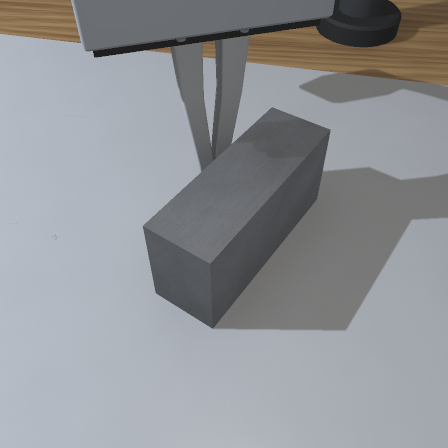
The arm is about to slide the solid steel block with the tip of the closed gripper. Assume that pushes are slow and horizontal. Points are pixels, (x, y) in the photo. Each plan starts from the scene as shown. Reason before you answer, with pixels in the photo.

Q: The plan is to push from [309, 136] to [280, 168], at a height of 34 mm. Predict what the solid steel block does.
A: Center of mass: [244, 210]
The line of the push goes through the center of mass.
That leaves almost no lever to turn it.
Answer: It slides along with almost no turn.

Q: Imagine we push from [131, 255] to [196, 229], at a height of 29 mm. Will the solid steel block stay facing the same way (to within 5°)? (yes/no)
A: Center of mass: [244, 210]
Looking along the push, its line passes 2 mm left of the center of mass.
The fingertip meets that side 63° from head-on, so it slides along it, and the force ends up right of the center of mass.
That turns it counterclockwise.
Answer: no

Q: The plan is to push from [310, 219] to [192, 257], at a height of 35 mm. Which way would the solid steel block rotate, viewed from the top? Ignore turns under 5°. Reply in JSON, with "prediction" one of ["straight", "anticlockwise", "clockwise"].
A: Center of mass: [244, 210]
Looking along the push, its line passes 26 mm left of the center of mass.
Pushing on the left turns it clockwise.
Answer: {"prediction": "clockwise"}

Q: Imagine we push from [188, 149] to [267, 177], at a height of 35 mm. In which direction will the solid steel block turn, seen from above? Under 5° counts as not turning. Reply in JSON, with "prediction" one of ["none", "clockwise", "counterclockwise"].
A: Center of mass: [244, 210]
Looking along the push, its line passes 32 mm left of the center of mass.
Pushing on the left turns it clockwise.
Answer: {"prediction": "clockwise"}

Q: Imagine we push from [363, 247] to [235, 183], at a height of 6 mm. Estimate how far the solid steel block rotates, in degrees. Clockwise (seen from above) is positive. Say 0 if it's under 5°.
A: Center of mass: [244, 210]
Looking along the push, its line passes 40 mm right of the center of mass.
Pushing on the right turns it counterclockwise.
Answer: -45
